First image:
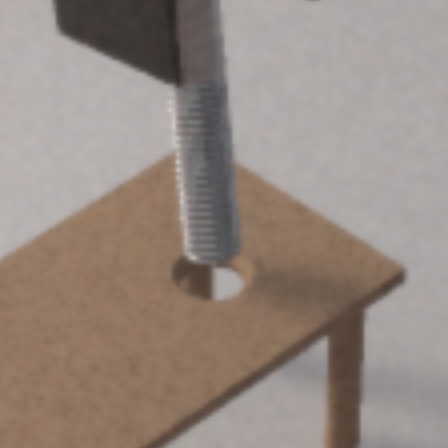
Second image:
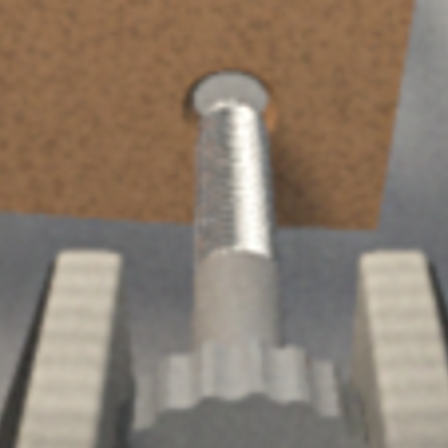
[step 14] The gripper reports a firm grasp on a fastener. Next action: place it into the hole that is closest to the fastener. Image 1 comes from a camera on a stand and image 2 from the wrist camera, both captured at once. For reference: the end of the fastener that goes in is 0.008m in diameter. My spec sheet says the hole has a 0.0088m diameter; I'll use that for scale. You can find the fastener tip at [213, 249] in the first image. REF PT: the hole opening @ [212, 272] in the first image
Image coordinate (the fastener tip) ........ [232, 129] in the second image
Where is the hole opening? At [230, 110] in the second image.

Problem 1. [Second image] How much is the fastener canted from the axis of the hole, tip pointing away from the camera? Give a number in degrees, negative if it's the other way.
7

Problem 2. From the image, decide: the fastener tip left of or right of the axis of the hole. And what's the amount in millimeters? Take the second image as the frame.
0 mm

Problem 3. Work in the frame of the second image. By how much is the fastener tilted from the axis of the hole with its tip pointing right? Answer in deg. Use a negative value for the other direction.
-1
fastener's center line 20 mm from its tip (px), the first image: [201, 121]
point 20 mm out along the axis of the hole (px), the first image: [212, 154]
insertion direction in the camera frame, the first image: [-0.01, 0.65, 0.76]
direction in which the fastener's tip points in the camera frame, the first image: [0.07, 0.72, 0.69]
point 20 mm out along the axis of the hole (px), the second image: [229, 224]
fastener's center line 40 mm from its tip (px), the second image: [239, 369]
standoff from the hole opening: 4 mm
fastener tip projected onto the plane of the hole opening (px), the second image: [232, 109]
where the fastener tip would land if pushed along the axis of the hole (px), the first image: [213, 271]

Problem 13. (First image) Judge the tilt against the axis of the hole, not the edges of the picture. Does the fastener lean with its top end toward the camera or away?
away

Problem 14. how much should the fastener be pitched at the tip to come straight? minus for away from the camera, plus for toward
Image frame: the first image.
-5°
